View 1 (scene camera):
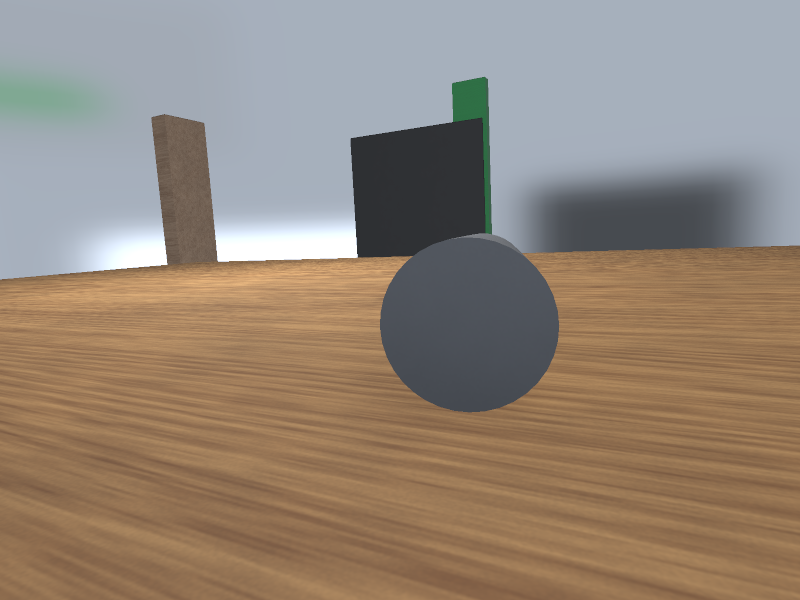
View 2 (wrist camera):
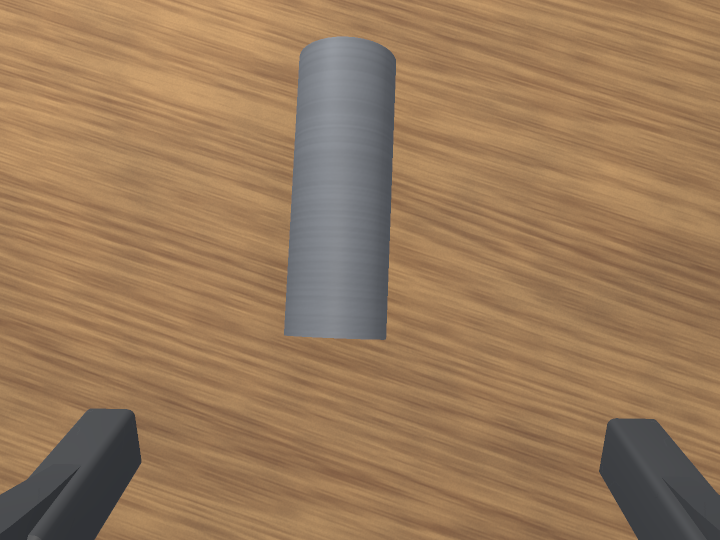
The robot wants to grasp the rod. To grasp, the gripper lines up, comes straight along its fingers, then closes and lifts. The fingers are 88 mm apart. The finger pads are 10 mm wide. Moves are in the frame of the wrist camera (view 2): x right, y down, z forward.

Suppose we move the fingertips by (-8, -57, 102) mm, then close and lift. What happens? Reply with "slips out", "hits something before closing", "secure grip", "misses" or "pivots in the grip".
slips out
